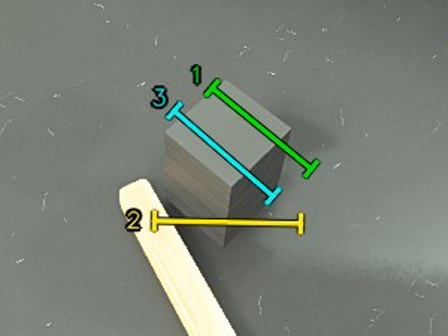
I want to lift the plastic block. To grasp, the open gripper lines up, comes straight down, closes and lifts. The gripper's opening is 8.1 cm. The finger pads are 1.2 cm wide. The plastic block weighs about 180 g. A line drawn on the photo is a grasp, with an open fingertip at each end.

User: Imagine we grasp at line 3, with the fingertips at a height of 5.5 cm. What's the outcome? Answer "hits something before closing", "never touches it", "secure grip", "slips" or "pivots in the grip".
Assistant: secure grip
